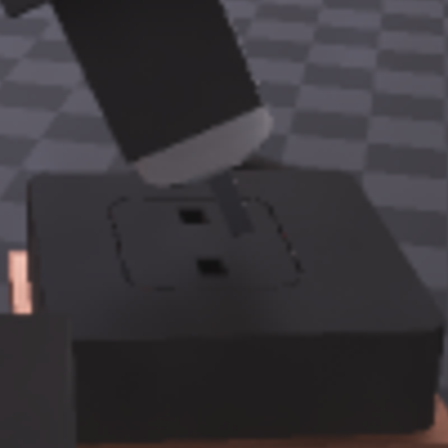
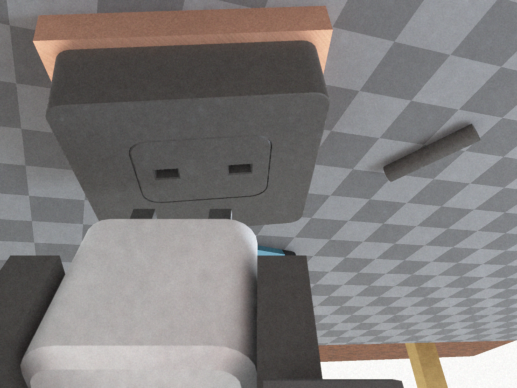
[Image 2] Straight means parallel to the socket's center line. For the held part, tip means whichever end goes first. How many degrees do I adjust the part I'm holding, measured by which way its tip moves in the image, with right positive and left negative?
-8.0°
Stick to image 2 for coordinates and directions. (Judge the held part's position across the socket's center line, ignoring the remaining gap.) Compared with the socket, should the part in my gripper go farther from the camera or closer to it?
It should go closer to the camera.
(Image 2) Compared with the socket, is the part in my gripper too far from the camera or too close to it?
It's too far from the camera.
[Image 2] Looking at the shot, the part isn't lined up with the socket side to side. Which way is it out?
Left
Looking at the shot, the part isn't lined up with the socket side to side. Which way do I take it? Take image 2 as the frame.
Right
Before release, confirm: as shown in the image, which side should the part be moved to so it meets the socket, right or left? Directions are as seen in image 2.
Right
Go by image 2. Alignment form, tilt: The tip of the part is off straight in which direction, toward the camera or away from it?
The tip is off straight by 24.7° away from the camera.
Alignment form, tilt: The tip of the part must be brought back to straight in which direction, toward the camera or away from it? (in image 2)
The tip must be brought back 24.7° toward the camera.
